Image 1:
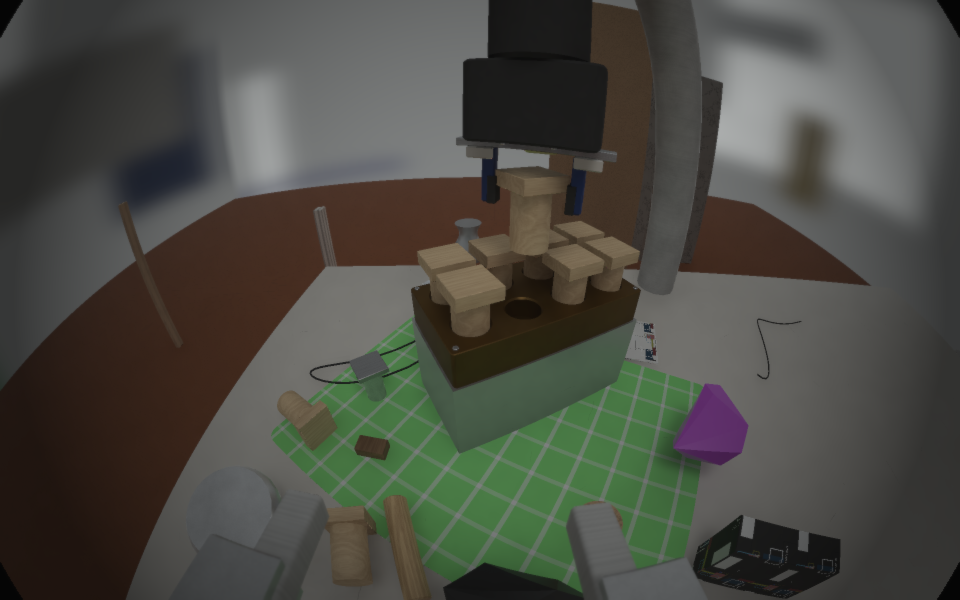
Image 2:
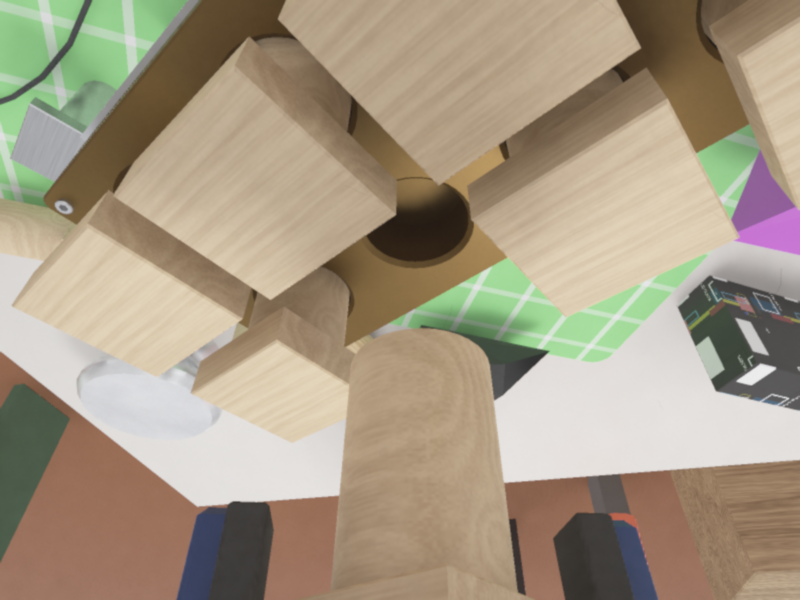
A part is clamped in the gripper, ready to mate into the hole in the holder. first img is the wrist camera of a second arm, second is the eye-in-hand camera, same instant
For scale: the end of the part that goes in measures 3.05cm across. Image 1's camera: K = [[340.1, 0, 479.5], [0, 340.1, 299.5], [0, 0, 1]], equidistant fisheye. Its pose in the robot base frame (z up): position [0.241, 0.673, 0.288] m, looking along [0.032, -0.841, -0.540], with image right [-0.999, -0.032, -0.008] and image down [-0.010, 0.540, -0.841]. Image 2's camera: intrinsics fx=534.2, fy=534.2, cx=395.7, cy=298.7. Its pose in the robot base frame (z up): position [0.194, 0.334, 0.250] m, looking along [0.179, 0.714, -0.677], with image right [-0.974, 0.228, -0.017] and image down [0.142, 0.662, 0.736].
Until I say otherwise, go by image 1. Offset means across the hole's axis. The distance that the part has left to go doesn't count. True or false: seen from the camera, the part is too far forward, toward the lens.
False

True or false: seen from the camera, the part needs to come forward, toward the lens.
True

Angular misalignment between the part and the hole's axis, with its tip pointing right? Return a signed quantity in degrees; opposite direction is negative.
0

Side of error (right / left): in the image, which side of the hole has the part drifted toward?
Right

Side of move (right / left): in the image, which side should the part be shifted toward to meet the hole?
Left

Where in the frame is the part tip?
(528, 247)

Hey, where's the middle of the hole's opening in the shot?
(523, 307)

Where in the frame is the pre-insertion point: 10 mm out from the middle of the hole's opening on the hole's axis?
(524, 297)

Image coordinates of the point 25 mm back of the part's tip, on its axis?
(530, 216)

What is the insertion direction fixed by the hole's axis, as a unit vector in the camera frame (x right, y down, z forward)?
[0.01, 0.84, 0.54]

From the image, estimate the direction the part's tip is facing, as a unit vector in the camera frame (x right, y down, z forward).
[0.01, 0.84, 0.54]

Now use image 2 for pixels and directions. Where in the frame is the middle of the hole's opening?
(415, 226)

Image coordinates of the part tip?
(419, 372)

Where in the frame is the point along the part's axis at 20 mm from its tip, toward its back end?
(421, 457)

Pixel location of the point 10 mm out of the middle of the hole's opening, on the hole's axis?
(415, 249)

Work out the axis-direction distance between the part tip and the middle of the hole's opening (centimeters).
5.5

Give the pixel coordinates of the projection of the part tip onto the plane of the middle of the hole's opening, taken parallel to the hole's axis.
(417, 216)

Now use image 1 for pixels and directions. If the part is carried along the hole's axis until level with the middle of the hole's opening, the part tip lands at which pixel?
(524, 305)

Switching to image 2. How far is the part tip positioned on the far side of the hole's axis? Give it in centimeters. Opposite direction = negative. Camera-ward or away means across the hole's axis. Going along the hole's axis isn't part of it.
-0.4
